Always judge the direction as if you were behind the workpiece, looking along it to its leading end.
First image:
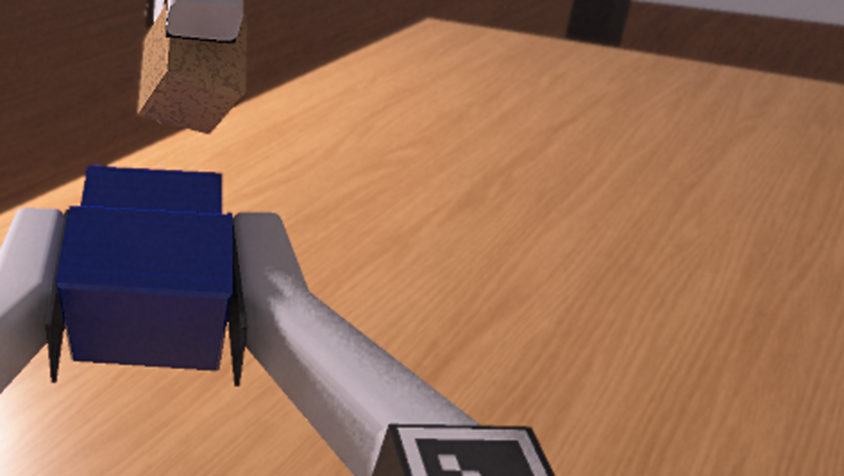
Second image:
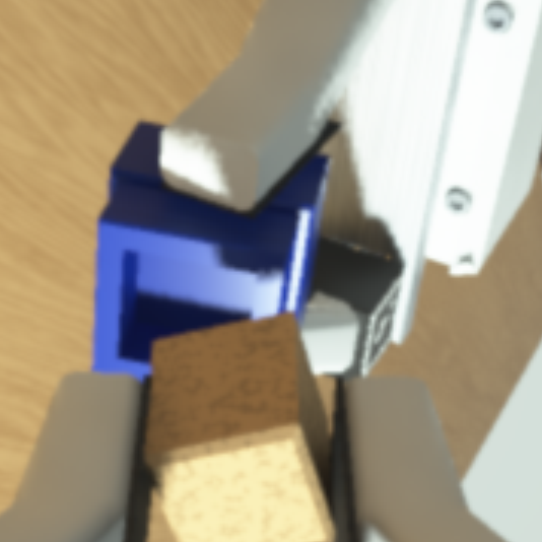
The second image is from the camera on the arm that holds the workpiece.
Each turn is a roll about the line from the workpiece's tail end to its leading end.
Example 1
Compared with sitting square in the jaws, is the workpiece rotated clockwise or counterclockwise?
counterclockwise
